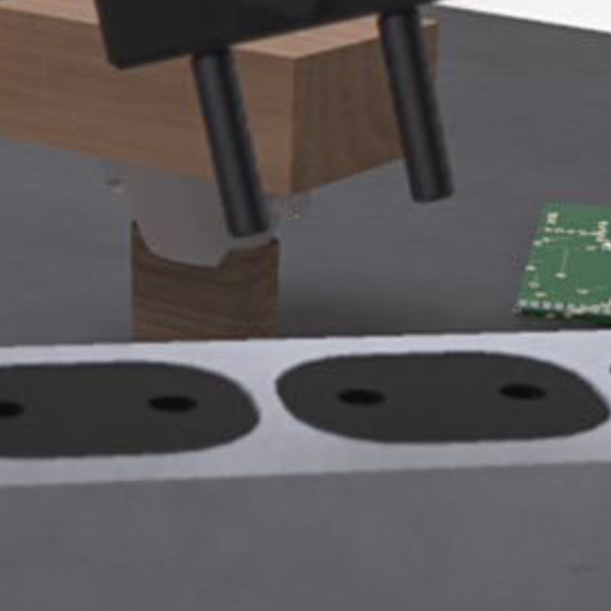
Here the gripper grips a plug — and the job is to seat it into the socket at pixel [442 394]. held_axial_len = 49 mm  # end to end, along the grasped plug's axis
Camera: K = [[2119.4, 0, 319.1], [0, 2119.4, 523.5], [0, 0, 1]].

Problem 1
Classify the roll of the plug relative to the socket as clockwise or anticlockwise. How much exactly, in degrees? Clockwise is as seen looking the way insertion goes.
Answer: Clockwise, 26 degrees
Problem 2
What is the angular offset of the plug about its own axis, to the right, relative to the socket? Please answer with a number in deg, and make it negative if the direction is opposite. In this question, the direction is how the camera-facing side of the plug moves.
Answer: -26
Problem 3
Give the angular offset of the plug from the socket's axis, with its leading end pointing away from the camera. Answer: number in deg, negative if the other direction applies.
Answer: -9
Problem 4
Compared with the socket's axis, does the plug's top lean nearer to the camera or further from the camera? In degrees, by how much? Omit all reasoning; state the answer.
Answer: Further, 9 degrees
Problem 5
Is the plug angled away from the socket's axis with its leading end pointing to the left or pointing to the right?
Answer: Right
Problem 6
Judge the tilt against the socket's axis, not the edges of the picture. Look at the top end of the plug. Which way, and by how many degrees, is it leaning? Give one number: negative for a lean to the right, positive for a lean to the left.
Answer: +15°
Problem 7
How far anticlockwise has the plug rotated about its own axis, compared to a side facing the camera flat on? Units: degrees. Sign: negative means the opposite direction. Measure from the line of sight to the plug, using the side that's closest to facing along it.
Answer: -15
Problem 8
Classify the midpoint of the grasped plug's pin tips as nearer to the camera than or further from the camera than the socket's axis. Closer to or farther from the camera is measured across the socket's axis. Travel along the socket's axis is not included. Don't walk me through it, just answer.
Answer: Nearer
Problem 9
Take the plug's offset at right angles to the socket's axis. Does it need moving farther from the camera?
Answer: Yes.
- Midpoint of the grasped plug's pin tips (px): [341, 217]
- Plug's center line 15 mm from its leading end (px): [309, 64]
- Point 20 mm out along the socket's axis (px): [454, 223]
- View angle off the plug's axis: 85 degrees
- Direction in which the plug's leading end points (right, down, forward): [0.21, 0.95, 0.23]
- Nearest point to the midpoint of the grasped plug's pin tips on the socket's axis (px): [458, 162]
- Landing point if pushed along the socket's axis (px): [329, 470]
